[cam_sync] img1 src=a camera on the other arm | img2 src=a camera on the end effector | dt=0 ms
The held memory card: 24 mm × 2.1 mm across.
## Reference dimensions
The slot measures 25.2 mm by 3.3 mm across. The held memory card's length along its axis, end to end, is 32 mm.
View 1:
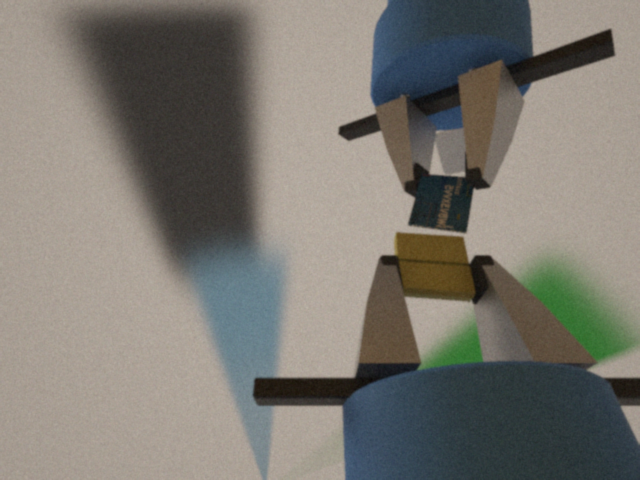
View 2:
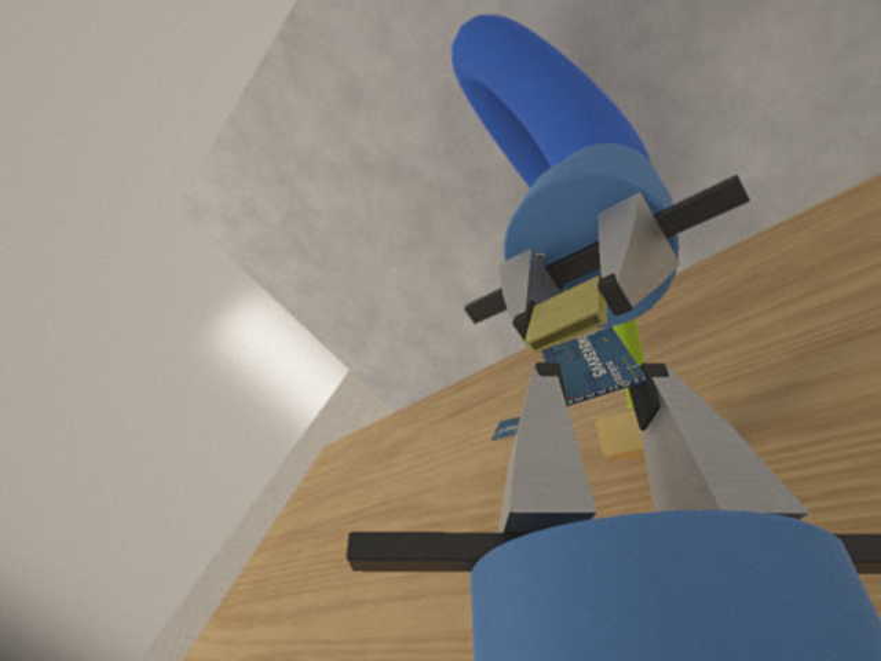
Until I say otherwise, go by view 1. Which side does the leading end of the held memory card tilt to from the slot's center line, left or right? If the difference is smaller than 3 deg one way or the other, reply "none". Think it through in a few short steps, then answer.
Leading end at (436, 228)
30 mm back along its center line: (447, 179)
If it were straight, that would be at (428, 179)
The difference has a component of 18.2 px right
At about 2.24 px/mm, that's 18.2 / 2.24 = 8.1 mm
Its back end leans asin(8.1 / 30) = 16° that way, so its leading end points left
Answer: left
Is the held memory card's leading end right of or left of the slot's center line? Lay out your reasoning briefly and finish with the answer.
Leading end at (436, 228), slot at (427, 238)
Gap along the axis ≈ 3.4 mm
Pushed straight in, it lands at (437, 234)
Its miss has a component of 10.0 px right
Scale that way ≈ 2.49 px/mm
Offset = 10.0 / 2.49 = 4.0 mm
Answer: right
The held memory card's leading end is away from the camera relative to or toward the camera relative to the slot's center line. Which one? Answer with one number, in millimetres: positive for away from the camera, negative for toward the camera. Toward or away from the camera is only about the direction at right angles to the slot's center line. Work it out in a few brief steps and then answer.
View 1: leading end at (436, 228), slot at (427, 238)
View 2: leading end at (576, 340), slot at (564, 333)
Let g be the gap along the axis, d the offset away from view 1's camera, and s the offset to the right in view 1
s ≈ 4.0 mm
In view 1 it looks 3.6 mm out along the axis: 0.79 g - 0.61 d + 0.01 s = 3.6
In view 2 it looks 1.9 mm out along the axis: 0.51 g - 0.81 d - 0.27 s = 1.9
Solving: g = 3.2 mm, d = -1.6 mm
Answer: -1.6
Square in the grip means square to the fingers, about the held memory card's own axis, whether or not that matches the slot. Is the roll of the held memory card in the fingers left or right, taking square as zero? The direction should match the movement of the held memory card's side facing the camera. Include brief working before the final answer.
Across its leading end, its midline runs from (408, 224) to (466, 232)
Square in the fingers, that would run from (410, 231) to (465, 224)
So it's rolled about 23° right
Answer: right
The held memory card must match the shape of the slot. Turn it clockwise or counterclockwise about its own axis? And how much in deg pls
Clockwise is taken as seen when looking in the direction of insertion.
counterclockwise, 13 deg
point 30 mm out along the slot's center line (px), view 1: (421, 188)
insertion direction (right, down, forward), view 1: [-0.09, 0.77, -0.63]
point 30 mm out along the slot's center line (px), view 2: (556, 385)
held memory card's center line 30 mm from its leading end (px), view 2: (600, 388)
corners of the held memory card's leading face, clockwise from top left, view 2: (540, 349), (611, 325), (613, 331), (542, 355)
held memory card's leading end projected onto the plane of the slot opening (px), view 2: (577, 335)
